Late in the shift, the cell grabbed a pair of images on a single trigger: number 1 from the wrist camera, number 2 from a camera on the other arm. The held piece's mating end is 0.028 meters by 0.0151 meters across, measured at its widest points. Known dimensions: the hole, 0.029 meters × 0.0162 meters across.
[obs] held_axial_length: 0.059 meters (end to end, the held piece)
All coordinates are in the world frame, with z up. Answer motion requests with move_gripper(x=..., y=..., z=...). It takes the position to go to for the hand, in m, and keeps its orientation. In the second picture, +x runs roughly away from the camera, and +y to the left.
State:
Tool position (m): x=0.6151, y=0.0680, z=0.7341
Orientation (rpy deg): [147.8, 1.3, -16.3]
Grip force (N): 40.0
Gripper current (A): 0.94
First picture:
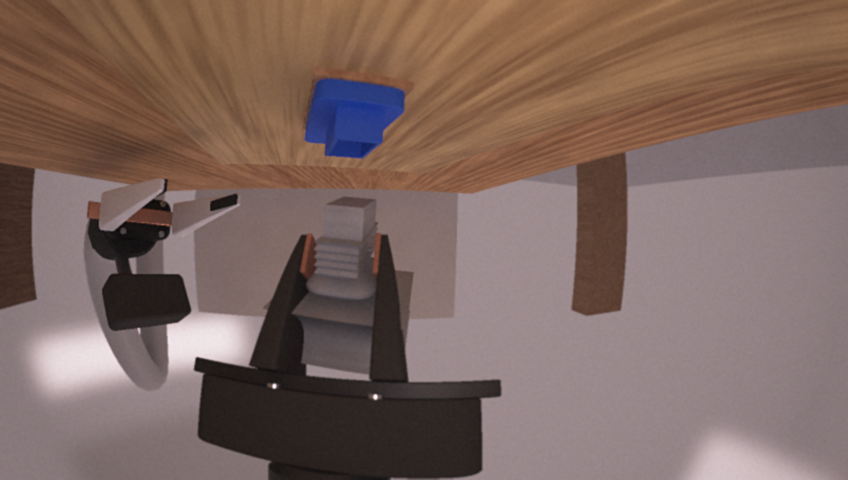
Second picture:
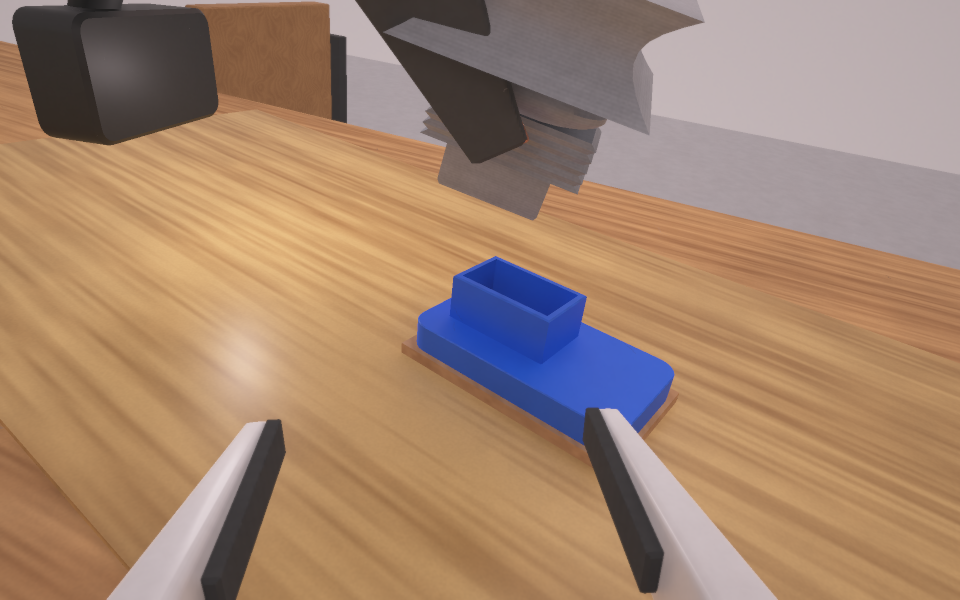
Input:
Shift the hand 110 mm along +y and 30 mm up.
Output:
move_gripper(x=0.6151, y=0.1780, z=0.7641)
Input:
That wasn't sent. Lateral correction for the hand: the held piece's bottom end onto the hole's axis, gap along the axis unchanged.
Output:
move_gripper(x=0.6071, y=0.0578, z=0.7341)
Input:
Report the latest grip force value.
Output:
40.0 N
